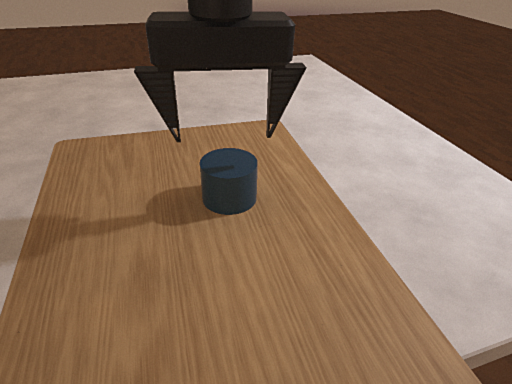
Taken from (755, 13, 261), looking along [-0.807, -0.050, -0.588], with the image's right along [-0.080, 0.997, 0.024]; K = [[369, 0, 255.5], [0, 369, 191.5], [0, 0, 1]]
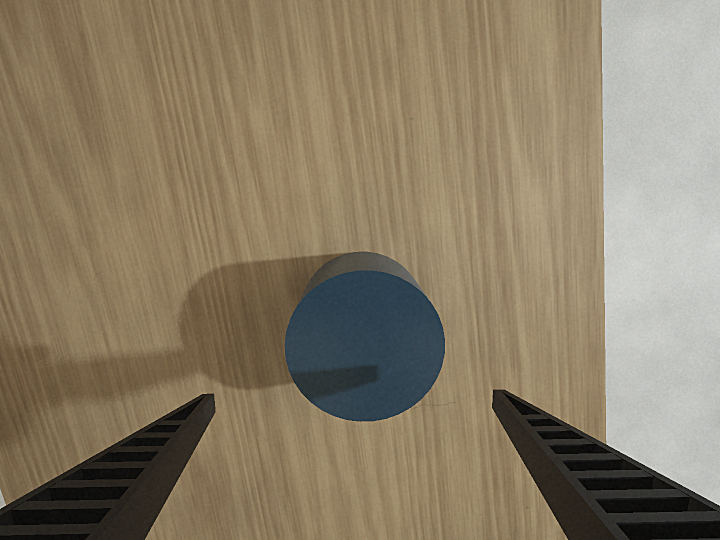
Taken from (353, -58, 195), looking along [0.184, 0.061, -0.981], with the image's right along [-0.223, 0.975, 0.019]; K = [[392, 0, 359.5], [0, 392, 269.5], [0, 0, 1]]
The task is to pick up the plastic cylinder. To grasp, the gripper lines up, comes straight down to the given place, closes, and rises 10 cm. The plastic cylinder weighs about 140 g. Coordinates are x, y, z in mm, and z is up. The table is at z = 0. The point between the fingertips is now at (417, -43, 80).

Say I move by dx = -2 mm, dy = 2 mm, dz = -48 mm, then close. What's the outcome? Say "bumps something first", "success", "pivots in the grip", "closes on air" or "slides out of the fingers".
success

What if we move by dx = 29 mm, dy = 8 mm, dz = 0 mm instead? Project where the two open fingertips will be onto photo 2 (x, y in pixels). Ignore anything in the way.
(226, 486) and (491, 481)

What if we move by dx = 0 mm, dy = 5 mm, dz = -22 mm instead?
(248, 374) and (484, 370)

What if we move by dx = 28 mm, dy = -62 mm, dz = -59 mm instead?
(118, 364) and (307, 362)

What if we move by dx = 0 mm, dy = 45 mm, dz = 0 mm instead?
(352, 429) and (622, 425)
